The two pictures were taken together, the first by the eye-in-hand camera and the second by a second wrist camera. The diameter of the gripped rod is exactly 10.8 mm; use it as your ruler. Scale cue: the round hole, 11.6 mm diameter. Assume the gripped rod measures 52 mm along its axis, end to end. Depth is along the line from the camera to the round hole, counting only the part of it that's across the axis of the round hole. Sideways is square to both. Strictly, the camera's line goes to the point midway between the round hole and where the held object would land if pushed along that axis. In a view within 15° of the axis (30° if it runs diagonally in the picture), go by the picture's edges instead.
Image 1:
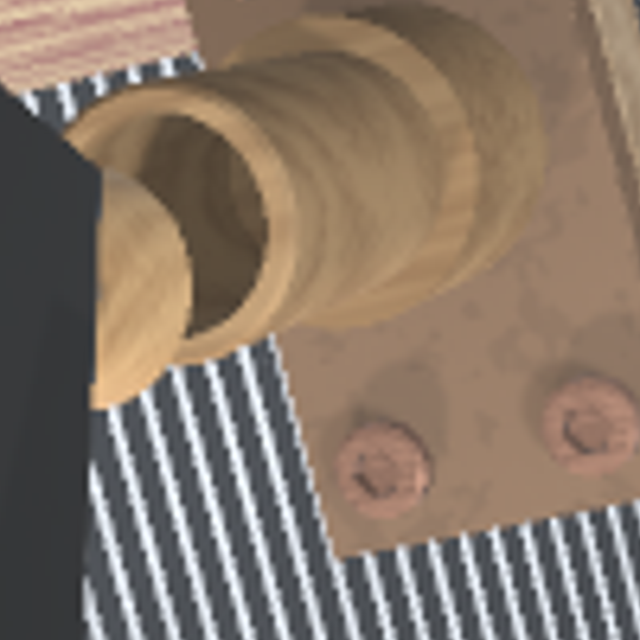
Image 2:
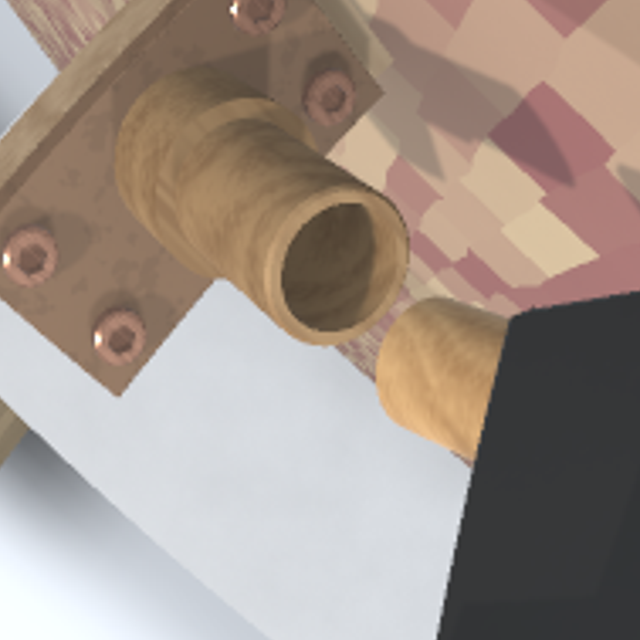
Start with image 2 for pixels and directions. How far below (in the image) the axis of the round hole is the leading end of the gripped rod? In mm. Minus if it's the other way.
2.0

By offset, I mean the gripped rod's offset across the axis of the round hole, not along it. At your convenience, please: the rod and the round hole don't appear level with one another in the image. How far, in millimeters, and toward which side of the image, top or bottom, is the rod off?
Toward the bottom, 2.0 mm

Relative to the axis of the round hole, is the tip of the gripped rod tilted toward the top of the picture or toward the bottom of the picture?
Down

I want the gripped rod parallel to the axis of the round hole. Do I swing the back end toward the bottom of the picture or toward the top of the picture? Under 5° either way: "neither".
Down

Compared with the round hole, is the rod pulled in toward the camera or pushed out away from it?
Pushed out

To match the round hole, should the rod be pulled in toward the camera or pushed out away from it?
Pulled in
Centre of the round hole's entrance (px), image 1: (160, 225)
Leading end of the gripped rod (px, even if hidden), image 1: (94, 288)
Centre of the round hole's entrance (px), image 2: (340, 268)
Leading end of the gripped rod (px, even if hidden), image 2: (422, 361)
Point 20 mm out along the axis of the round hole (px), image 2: (460, 357)
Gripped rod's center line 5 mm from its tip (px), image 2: (461, 376)
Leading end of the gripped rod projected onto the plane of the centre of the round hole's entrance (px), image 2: (345, 301)
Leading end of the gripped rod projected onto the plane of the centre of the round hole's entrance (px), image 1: (216, 246)
